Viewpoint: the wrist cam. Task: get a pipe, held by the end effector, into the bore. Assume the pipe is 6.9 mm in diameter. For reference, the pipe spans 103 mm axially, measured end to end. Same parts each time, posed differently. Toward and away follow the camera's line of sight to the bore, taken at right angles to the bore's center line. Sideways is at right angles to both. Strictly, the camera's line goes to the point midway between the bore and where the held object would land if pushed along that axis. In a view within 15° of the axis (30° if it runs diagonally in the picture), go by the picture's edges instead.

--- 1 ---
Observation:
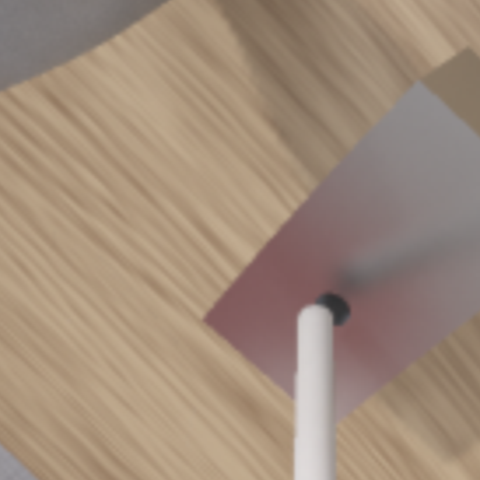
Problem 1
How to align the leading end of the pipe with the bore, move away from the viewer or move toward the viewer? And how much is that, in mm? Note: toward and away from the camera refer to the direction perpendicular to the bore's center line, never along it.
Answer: 2.0 mm away

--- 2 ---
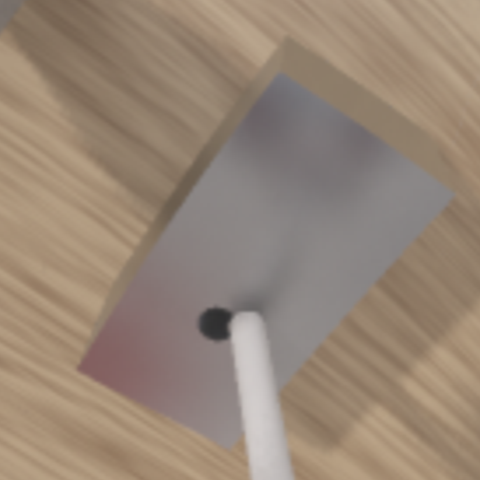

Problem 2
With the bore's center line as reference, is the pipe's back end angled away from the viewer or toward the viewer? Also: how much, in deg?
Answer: 1 degree away

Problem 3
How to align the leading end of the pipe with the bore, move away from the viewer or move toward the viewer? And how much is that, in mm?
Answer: 2.0 mm away
